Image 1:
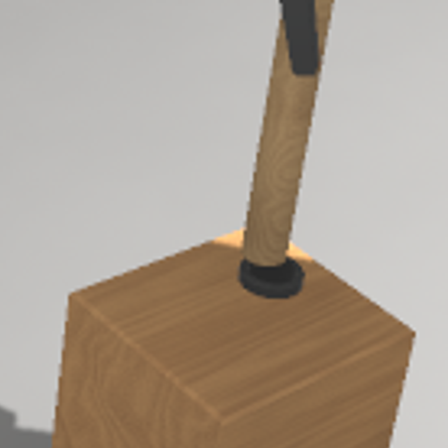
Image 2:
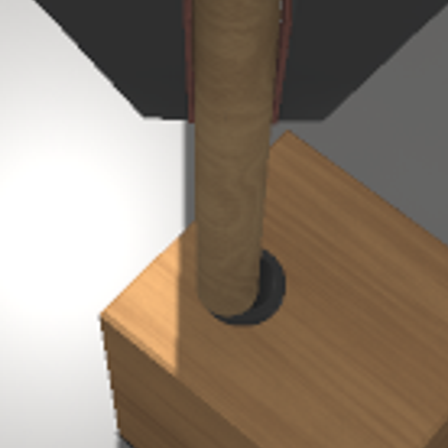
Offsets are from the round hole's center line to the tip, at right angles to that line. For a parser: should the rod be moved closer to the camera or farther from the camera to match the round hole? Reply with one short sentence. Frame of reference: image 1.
It should be moved closer to the camera.
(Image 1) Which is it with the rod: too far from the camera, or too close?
Too far from the camera, 2.7 mm.
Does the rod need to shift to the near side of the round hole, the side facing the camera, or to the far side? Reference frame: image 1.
near
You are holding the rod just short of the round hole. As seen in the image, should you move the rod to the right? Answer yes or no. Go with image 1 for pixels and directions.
Yes
